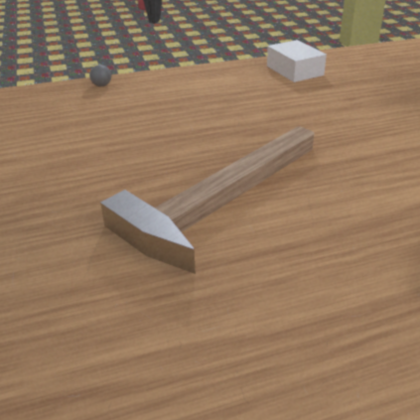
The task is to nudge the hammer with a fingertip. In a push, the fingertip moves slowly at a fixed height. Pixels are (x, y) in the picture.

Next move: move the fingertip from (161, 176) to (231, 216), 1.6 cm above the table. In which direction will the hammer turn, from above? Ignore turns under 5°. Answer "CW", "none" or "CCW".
CW
